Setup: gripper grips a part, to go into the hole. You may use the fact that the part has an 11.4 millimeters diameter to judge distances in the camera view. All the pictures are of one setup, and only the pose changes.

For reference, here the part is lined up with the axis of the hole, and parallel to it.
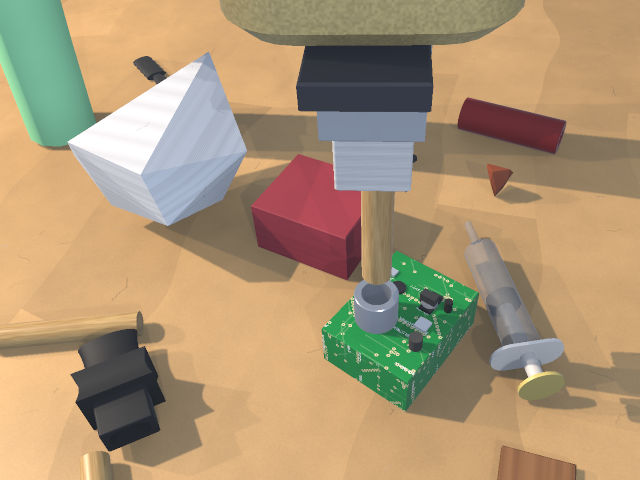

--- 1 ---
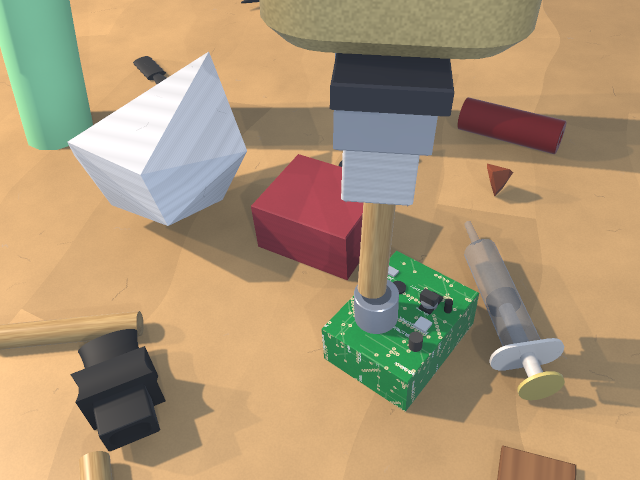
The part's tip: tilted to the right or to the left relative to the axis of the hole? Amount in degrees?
left, 3.4°
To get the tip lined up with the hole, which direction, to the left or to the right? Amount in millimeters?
right, 2 mm
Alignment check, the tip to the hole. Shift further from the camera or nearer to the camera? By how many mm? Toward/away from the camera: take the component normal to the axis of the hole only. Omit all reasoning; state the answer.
nearer, 2 mm
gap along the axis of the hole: 1 mm

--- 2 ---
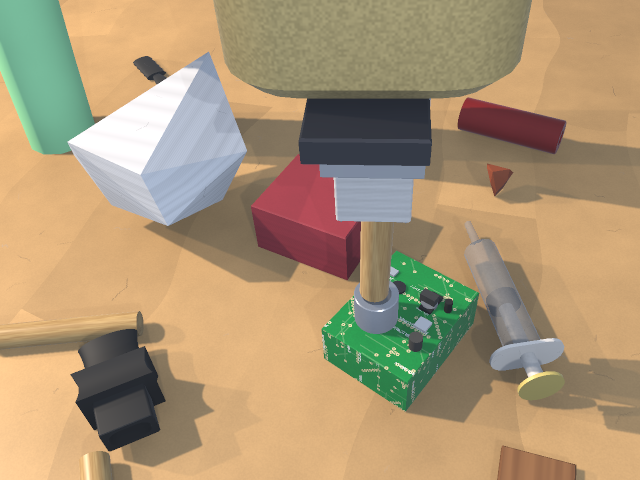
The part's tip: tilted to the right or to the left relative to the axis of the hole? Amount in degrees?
left, 1.3°
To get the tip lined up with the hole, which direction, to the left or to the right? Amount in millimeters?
right, 1 mm
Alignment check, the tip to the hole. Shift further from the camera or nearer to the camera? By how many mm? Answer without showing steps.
further, 1 mm
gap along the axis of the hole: 3 mm

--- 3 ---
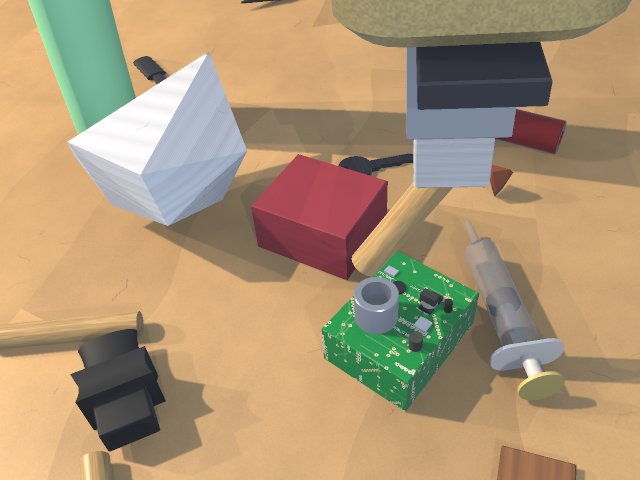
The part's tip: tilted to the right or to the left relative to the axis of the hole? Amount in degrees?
left, 32.6°
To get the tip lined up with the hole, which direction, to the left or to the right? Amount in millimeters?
right, 5 mm
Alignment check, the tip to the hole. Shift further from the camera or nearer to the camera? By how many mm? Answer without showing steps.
nearer, 1 mm
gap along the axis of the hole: 16 mm

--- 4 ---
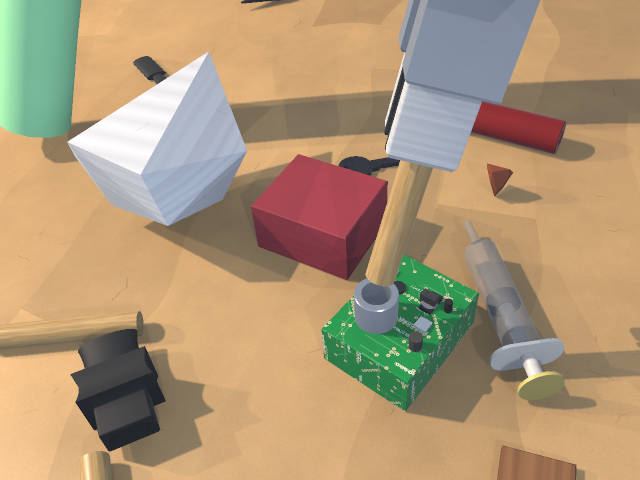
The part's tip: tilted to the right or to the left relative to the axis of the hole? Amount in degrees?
left, 14.1°
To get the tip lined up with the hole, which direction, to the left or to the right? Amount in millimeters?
left, 1 mm
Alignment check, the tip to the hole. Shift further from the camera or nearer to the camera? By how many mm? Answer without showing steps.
further, 2 mm
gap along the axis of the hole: 12 mm

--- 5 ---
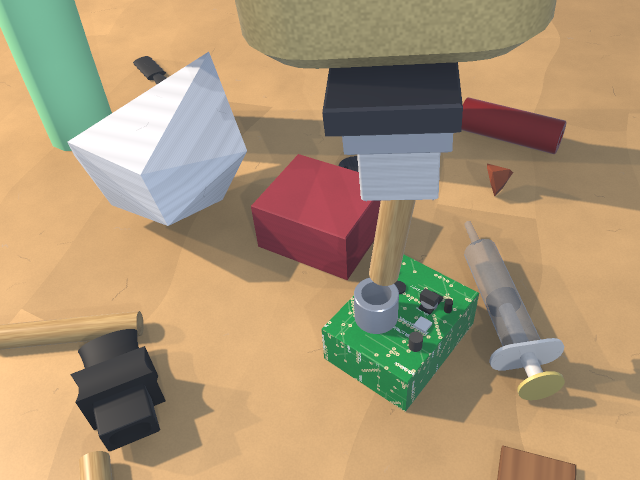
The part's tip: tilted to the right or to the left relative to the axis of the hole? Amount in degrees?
left, 5.8°
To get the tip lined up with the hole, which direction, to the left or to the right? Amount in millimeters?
left, 3 mm
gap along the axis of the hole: 12 mm

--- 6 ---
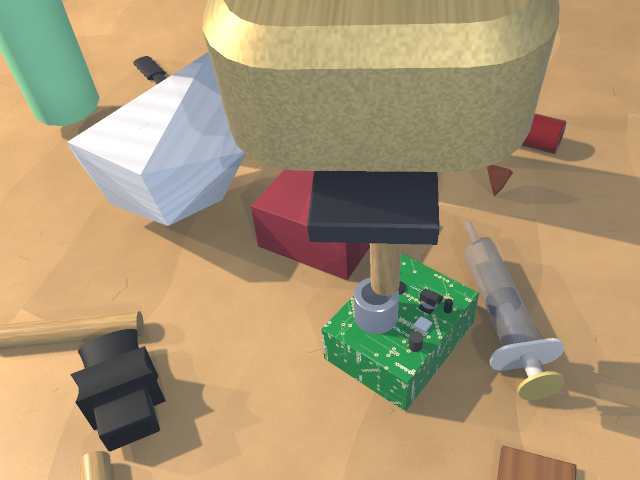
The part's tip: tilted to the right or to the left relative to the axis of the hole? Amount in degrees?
right, 0.7°
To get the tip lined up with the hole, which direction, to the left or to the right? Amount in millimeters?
left, 3 mm
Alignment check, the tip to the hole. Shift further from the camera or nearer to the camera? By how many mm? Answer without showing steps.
nearer, 3 mm
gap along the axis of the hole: 3 mm

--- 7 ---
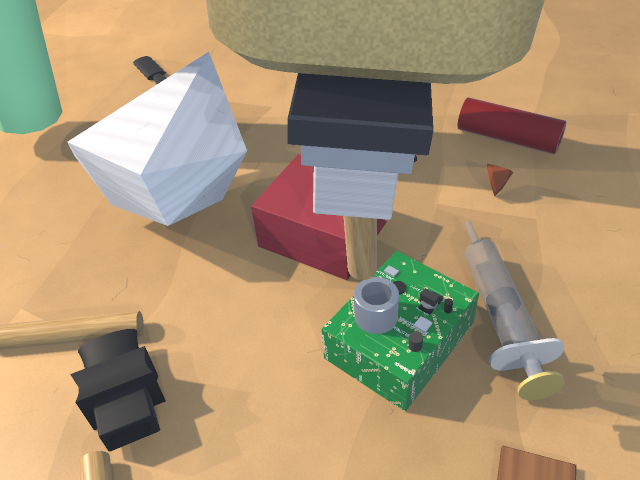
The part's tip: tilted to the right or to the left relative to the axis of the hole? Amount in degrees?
right, 0.6°
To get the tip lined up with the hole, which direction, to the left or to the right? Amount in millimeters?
right, 5 mm
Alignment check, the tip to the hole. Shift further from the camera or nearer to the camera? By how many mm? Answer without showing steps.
nearer, 2 mm
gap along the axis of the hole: 13 mm
